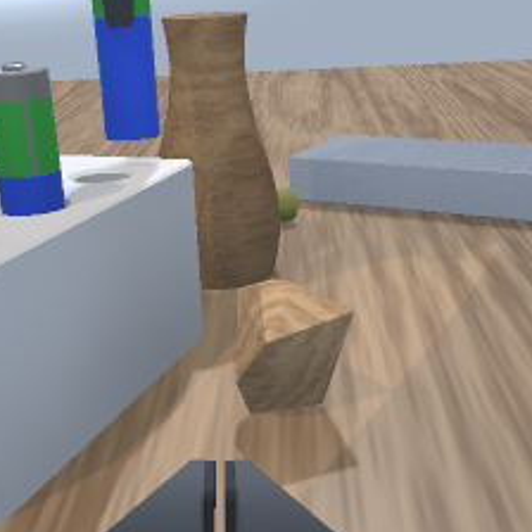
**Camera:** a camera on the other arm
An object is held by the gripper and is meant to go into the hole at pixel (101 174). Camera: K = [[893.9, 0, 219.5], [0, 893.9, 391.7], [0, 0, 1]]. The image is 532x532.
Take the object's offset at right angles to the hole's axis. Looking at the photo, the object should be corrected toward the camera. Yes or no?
Yes
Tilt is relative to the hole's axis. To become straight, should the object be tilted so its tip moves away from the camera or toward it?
It should be tilted so its tip moves away from the camera.
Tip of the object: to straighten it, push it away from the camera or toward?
Away
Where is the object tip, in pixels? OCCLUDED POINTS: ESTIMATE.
[133, 138]
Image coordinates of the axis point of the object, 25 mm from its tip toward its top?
[124, 35]
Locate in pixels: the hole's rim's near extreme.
[101, 181]
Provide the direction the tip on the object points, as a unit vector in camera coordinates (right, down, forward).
[0.06, 0.93, 0.37]
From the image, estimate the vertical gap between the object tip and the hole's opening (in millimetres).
6.5 mm
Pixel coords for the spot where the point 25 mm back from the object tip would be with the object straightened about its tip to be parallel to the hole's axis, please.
[123, 35]
